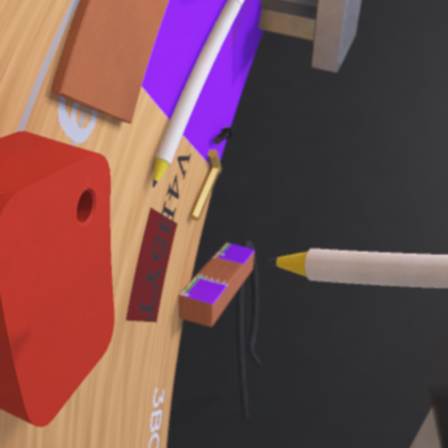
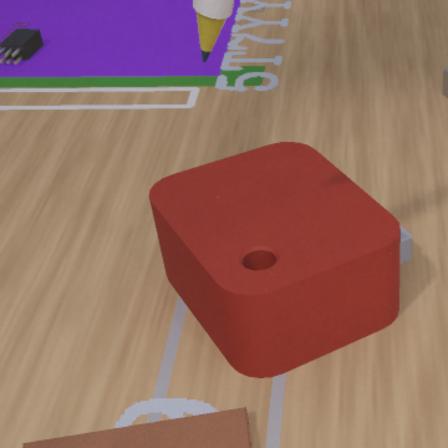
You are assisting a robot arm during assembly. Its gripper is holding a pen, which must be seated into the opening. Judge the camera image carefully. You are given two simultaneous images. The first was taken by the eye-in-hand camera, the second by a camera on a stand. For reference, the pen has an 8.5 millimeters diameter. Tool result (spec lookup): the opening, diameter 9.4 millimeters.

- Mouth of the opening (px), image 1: [86, 207]
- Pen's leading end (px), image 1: [267, 261]
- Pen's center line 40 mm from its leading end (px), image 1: [404, 270]
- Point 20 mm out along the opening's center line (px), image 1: [142, 224]
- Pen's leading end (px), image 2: [204, 61]
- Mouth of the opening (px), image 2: [259, 257]
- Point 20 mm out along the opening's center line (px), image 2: [251, 196]
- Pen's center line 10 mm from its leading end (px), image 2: [210, 22]
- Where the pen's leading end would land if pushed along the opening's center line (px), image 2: [233, 257]
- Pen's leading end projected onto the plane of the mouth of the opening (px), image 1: [96, 213]
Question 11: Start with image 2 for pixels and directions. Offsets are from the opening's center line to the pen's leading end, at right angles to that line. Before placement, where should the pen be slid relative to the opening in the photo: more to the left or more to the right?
It should be slid more to the right.
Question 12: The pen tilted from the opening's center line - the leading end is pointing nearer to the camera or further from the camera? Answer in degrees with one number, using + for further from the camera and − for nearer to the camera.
10
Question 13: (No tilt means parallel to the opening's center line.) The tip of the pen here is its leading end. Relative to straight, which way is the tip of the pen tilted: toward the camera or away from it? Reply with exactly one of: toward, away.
away
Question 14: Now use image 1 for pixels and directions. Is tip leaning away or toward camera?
away
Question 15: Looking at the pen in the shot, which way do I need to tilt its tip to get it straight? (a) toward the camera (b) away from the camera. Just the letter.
a
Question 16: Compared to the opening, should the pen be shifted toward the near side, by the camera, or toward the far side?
Toward the near side, 6.9 mm.
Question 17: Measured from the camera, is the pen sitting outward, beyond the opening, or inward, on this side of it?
Outward
